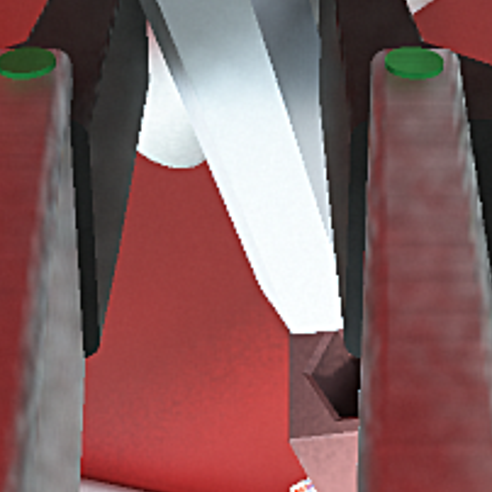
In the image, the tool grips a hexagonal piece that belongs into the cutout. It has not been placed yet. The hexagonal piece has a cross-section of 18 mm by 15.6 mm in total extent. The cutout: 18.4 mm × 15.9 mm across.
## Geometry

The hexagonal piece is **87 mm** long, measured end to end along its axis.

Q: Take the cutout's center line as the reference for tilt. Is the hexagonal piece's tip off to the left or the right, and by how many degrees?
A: The left, 2°
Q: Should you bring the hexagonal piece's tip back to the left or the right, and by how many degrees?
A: The right, 2°
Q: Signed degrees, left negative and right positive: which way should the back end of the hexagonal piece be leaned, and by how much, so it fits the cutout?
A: -2°
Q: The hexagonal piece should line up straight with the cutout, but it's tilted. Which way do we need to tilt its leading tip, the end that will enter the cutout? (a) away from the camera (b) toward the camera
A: b
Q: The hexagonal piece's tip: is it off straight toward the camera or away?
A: Away, by 6°.
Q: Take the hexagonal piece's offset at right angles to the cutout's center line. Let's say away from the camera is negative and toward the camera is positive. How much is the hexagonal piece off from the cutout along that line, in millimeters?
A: +3 mm
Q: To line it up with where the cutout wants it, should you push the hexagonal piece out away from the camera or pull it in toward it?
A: Push out
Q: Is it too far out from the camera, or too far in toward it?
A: Too far in toward the camera, 3 mm.
